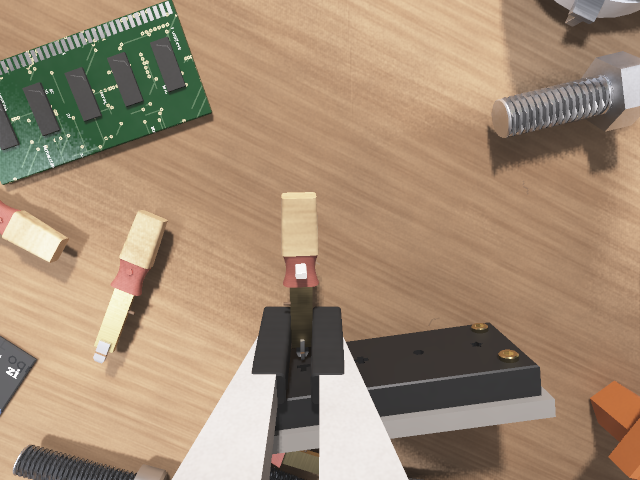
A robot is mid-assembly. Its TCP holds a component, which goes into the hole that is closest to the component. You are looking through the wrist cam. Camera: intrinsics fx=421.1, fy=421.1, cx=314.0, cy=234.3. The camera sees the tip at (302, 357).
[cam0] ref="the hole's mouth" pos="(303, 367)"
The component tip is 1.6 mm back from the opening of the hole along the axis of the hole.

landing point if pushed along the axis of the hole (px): (303, 362)
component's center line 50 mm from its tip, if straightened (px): (277, 195)
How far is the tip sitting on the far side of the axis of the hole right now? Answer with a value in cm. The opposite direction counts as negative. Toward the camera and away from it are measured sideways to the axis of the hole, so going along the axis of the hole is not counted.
0.35
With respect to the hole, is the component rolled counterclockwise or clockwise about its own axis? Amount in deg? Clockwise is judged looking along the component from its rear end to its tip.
Hard to tell from this view: probably between 32° clockwise and 8° counterclockwise. A closer look or another angle would help.
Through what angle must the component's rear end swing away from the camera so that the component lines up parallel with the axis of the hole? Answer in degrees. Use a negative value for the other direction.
16
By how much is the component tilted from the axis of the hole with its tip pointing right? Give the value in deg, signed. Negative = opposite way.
-6
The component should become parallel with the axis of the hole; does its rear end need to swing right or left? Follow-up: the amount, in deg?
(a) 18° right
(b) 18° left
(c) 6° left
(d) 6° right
c
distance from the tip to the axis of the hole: 0.35 cm
